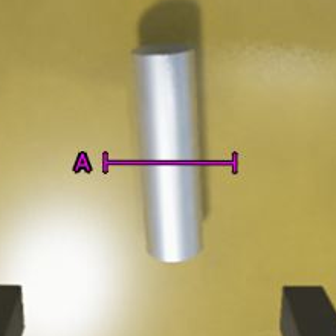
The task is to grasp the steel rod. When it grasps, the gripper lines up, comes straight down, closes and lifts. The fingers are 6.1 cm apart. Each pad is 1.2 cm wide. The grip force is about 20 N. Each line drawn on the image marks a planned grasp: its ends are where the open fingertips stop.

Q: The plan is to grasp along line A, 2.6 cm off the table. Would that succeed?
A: No.
